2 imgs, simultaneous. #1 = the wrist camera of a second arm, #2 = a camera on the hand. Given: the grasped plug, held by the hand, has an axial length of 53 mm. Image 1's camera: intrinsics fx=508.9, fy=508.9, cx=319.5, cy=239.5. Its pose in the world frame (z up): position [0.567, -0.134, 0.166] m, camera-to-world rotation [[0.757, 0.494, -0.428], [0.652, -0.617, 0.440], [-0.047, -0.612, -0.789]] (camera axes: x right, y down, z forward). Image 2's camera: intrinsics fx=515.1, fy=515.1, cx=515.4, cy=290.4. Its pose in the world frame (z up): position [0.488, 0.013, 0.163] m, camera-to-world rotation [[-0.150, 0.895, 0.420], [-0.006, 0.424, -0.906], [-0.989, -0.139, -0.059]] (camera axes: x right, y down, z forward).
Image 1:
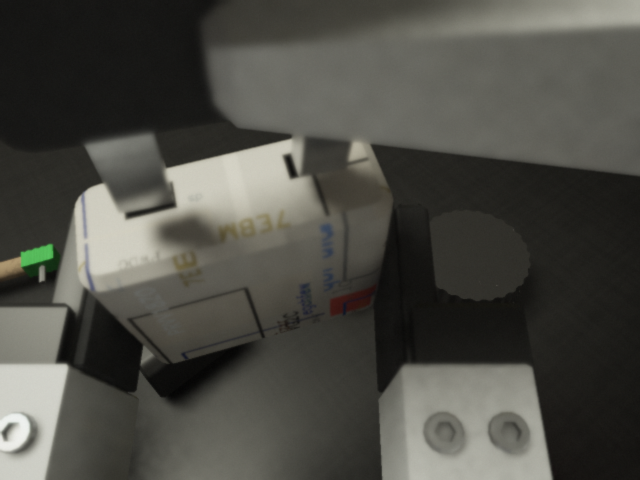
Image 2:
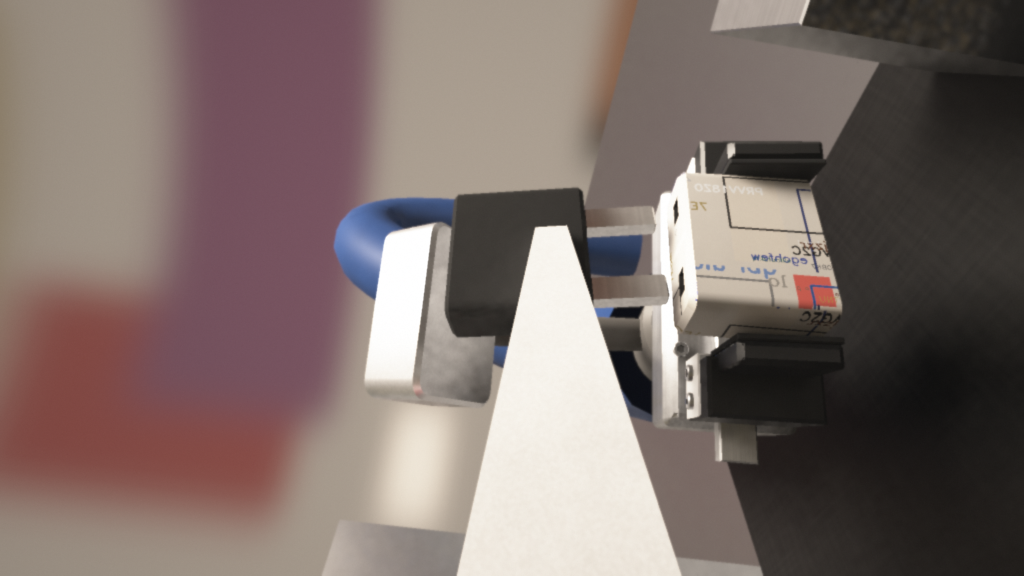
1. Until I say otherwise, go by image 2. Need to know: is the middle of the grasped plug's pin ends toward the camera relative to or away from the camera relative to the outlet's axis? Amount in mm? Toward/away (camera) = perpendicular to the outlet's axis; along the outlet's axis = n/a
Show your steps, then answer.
Image 2: tip at [660, 253], outlet at [678, 245]
Image 1: tip at [234, 179], outlet at [231, 180]
Let g be the gap along the axis, d the offset away from image 2's camera, and s the offset downward in image 2
s ≈ 2.2 mm
In image 2 it looks 4.1 mm out along the axis: 0.97 g + 0.23 d = 4.1
In image 1 it looks 0.1 mm out along the axis: 0.62 g - 0.61 d - 0.5 s = 0.1
Solving: g = 3.8 mm, d = 1.9 mm
Answer: away, 1.9 mm
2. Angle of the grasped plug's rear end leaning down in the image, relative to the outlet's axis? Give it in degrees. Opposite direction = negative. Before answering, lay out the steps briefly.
Tip at [660, 253]
50 mm back along its center line: [464, 262]
If it were straight, that would be at [464, 238]
The difference has a component of 24.4 px down in the image
At about 3.87 px/mm, that's 24.4 / 3.87 = 6.3 mm
Its rear end leans asin(6.3 / 50) = 7° that way, so its tip points up in the image
Answer: 7
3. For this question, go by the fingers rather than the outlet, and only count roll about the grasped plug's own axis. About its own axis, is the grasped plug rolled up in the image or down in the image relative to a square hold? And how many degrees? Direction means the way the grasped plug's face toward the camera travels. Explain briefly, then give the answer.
Across its tip, its midline runs from [652, 210] to [669, 300]
Square in the fingers, that would run from [652, 210] to [669, 300]
So it's rolled about 0°
Answer: 0 degrees
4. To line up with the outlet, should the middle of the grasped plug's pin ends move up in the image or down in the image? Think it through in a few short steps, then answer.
Tip at [660, 253], outlet at [678, 245]
Gap along the axis ≈ 3.8 mm
Pushed straight in, it lands at [675, 254]
Its miss has a component of 9.0 px down in the image
Scale that way ≈ 4.03 px/mm
Offset = 9.0 / 4.03 = 2.2 mm
Answer: up
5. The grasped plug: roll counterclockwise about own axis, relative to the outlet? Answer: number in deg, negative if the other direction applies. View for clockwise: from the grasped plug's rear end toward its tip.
1
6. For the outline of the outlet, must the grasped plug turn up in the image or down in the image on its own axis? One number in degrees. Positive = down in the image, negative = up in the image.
1
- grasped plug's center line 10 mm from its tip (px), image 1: [230, 126]
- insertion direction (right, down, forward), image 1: [0.02, 0.50, 0.87]
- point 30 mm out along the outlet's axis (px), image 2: [557, 236]
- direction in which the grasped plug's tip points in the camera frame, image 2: [1.00, -0.05, -0.07]
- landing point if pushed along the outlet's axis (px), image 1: [239, 196]
